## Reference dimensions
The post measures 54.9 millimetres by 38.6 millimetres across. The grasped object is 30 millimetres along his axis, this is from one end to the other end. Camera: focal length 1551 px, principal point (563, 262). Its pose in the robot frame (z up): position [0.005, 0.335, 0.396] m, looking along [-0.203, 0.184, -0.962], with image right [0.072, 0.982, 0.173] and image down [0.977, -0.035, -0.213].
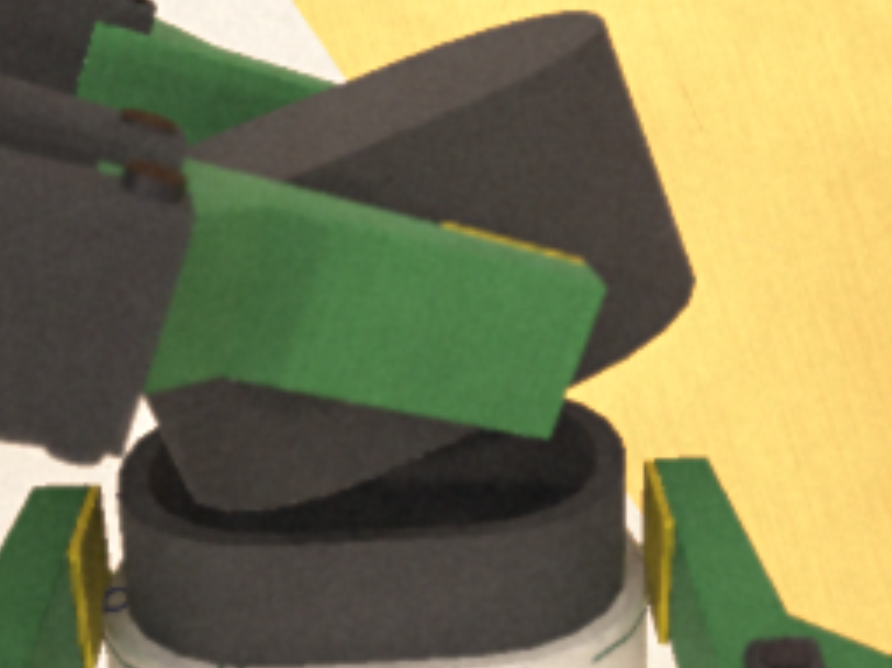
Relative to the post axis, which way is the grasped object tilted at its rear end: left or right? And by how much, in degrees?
20° left
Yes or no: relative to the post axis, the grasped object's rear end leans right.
No
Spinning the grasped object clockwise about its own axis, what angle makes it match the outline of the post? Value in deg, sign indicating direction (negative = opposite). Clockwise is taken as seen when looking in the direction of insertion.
10
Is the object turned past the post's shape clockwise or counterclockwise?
counterclockwise
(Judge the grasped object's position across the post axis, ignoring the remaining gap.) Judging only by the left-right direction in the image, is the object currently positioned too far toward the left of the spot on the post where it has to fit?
No
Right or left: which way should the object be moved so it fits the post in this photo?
left
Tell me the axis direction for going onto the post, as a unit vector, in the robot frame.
[0.86, 0.02, -0.51]
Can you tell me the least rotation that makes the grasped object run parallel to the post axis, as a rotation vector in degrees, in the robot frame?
[-10, 4, -17]
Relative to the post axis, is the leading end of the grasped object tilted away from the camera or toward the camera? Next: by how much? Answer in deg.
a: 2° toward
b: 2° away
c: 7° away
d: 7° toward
a
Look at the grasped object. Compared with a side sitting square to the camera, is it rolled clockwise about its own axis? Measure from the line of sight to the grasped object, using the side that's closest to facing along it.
No
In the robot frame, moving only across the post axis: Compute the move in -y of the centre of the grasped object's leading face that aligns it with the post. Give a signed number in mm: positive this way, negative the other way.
7
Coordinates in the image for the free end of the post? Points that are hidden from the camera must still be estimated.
(376, 456)
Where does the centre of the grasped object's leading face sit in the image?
(440, 369)
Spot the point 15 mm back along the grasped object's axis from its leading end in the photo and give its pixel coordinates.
(388, 244)
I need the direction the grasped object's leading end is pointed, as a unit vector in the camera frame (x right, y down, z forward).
[0.34, 0.89, 0.30]
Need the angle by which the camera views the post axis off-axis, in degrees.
65
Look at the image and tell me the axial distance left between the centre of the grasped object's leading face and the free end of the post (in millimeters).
10
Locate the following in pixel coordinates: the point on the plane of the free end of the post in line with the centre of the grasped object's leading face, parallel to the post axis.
(442, 453)
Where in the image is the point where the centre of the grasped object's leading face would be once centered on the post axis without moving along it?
(372, 371)
